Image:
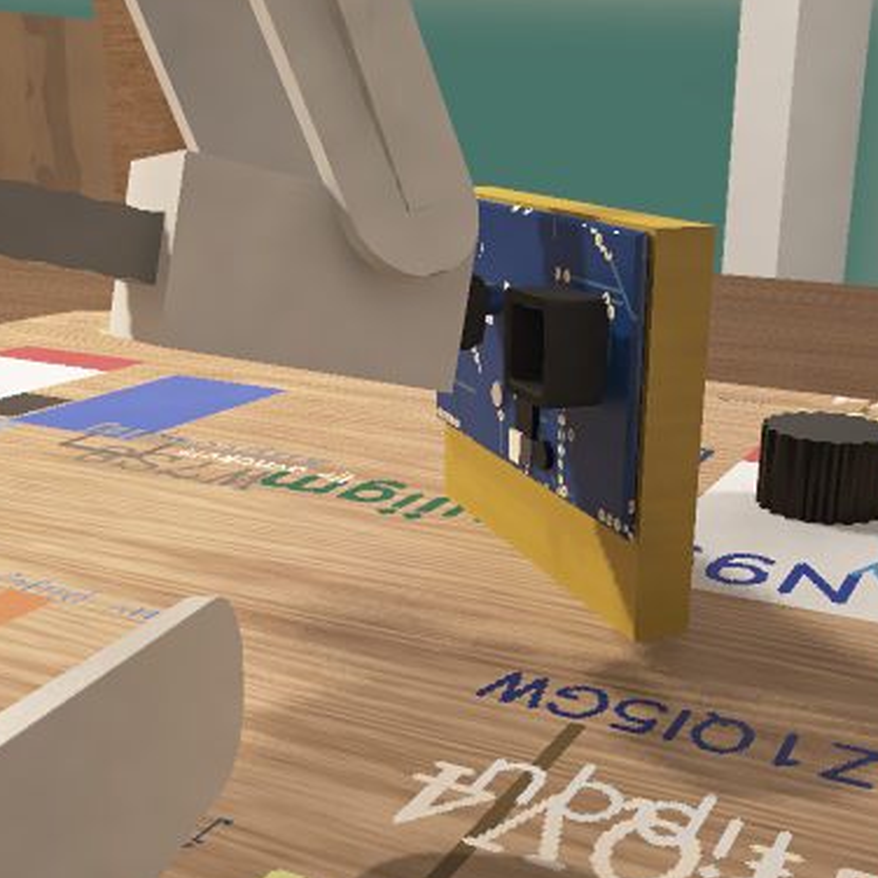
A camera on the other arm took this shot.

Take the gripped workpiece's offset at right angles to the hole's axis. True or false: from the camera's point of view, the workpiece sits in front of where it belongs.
False

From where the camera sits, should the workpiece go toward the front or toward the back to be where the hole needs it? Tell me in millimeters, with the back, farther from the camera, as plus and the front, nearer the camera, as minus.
-2.1 mm

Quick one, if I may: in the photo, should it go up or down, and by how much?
Down, 5.0 mm

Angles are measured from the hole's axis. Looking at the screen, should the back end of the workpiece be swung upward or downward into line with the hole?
downward

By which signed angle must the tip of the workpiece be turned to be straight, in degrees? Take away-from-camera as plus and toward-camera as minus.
-8°

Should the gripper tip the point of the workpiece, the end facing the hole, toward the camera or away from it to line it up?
Toward the camera

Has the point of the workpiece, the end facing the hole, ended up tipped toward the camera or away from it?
Away from it

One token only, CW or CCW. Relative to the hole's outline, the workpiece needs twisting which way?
CW

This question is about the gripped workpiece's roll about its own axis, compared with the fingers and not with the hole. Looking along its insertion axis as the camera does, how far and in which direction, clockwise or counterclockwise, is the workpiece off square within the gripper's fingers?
It's 18° clockwise off square in the fingers.
